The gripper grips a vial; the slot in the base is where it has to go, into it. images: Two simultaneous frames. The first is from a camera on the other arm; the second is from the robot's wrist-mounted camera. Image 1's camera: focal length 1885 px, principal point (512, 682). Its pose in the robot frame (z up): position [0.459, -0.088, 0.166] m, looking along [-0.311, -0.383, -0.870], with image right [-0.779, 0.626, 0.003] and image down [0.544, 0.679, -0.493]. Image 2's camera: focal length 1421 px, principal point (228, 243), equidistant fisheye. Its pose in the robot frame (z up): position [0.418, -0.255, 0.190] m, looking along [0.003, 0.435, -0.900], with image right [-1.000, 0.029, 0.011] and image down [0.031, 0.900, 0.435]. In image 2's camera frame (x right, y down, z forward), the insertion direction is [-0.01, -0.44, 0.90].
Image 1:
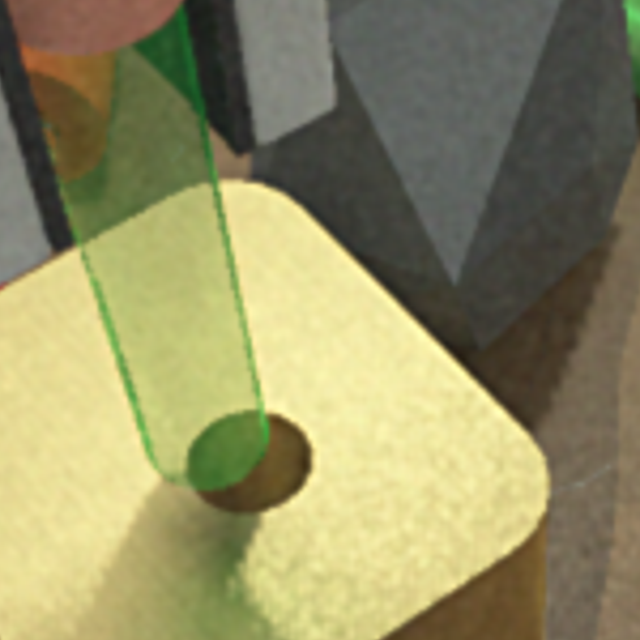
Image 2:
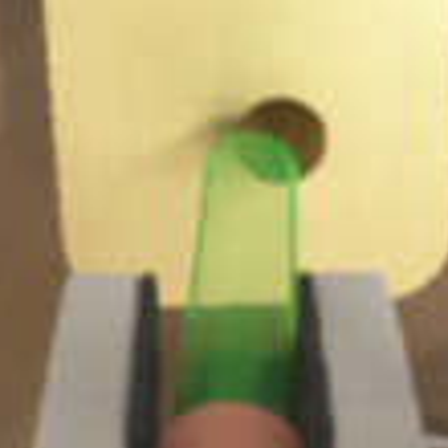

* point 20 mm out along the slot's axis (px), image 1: (222, 323)
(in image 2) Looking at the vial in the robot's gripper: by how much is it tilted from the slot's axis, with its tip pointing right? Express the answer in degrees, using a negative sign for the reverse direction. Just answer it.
4
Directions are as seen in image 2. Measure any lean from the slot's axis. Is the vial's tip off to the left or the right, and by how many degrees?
The right, 4°
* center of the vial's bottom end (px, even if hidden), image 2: (250, 169)
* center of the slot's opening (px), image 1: (249, 461)
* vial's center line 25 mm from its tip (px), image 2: (243, 274)
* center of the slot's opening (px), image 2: (281, 141)
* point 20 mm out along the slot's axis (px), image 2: (288, 204)
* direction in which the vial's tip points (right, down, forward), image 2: [0.04, -0.51, 0.86]
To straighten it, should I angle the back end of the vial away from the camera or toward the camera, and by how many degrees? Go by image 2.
Toward the camera, 4 degrees
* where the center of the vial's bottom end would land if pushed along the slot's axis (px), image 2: (249, 147)
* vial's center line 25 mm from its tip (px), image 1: (164, 276)
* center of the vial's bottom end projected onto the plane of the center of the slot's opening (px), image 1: (218, 487)
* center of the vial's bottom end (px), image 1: (207, 441)
